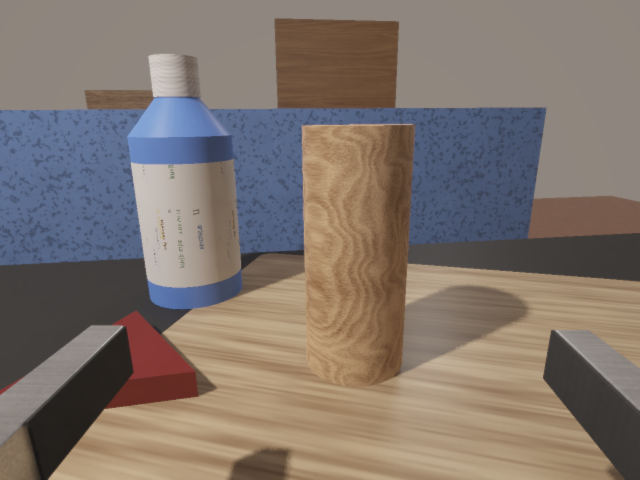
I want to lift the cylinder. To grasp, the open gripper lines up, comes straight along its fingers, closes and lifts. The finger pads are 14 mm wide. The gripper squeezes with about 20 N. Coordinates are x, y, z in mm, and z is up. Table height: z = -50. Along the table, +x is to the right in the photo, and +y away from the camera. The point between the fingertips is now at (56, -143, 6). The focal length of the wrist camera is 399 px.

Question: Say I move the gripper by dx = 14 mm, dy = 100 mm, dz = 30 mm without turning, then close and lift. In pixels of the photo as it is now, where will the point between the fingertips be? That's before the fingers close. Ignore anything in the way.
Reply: (356, 181)

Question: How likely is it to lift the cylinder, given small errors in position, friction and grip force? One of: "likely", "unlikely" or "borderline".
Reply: likely

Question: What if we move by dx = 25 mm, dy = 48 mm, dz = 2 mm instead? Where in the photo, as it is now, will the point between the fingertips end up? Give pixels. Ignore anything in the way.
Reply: (396, 275)
